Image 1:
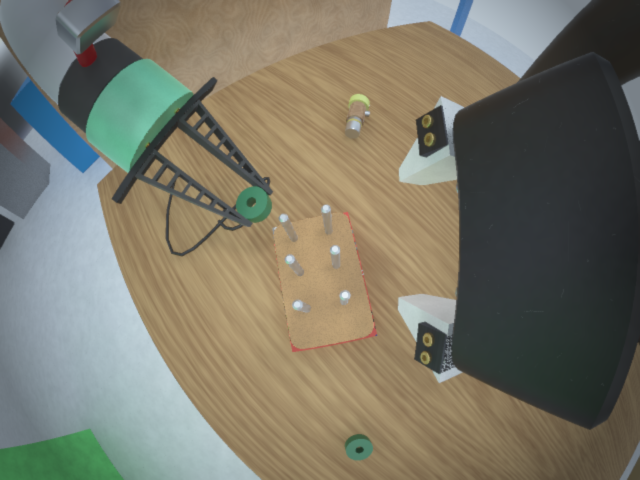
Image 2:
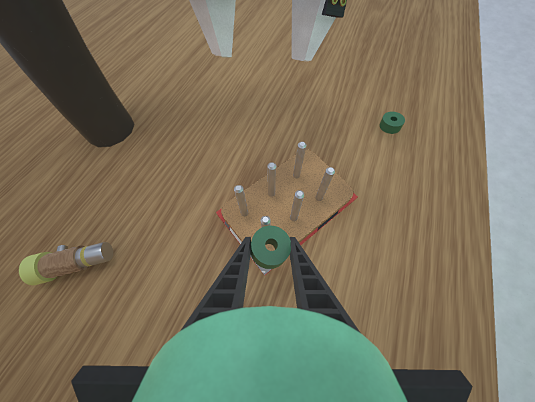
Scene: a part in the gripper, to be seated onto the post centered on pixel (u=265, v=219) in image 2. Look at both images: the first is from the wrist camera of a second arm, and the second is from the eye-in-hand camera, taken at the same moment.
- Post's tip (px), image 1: (282, 216)
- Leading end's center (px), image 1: (256, 207)
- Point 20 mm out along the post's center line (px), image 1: (277, 206)
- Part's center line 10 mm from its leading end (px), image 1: (252, 203)
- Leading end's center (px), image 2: (269, 249)
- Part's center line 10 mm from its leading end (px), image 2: (270, 246)
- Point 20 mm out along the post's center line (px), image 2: (265, 209)
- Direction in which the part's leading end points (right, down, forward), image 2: [-0.12, 0.45, 0.89]
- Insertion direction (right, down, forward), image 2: [0.01, 0.43, 0.90]
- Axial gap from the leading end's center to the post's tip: 2.5 mm
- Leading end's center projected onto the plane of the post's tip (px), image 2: (269, 250)
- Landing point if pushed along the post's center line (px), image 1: (257, 208)
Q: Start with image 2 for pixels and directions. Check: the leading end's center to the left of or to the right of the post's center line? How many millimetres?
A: Right, 1.9 mm
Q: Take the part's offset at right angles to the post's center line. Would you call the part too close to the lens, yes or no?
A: Yes
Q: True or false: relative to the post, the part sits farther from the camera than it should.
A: False
